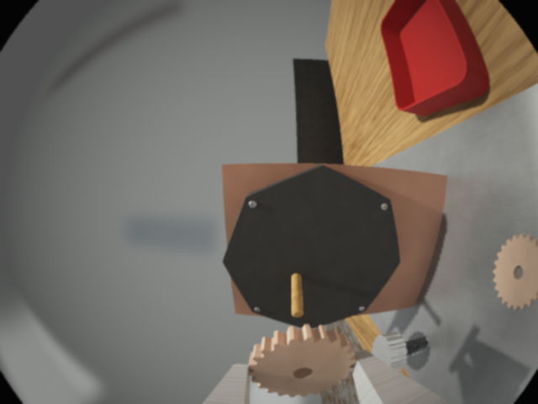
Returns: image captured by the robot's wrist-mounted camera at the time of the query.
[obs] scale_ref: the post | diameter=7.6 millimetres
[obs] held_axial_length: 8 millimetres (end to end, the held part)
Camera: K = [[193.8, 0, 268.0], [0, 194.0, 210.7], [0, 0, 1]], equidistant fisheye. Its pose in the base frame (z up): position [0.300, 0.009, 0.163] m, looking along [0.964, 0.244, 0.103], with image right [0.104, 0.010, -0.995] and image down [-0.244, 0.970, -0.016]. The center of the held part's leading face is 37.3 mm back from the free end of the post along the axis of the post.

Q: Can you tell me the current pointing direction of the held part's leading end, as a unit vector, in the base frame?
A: [0.99, 0.14, 0.05]

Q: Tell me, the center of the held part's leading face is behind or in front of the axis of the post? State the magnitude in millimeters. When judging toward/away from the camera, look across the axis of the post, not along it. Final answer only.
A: 3 mm in front

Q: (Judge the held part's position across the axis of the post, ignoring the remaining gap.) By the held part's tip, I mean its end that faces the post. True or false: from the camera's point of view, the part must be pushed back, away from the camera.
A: True

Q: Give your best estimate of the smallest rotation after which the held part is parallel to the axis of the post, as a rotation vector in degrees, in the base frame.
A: [0, 3, -9]

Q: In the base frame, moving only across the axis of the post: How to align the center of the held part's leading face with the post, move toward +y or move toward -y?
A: +y

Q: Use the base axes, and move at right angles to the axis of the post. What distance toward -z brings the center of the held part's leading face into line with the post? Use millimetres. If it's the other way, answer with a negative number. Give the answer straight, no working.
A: -1

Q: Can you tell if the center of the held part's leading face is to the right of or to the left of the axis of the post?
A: Right

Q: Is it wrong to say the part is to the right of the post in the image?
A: No

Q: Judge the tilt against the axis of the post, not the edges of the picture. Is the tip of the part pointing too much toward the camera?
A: No

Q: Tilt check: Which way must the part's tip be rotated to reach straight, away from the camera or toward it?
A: The tip must be rotated 8° toward the camera.

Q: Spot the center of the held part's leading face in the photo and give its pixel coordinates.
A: (301, 360)

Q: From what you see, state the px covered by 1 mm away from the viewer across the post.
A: 1.1

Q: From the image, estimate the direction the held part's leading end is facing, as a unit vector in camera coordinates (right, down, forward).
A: [0.05, -0.11, 0.99]

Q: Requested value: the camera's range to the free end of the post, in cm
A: 12.9 cm

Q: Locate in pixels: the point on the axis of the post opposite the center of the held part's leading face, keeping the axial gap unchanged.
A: (298, 363)

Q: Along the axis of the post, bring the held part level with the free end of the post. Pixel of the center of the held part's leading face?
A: (300, 311)

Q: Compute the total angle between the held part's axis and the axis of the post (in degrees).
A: 9
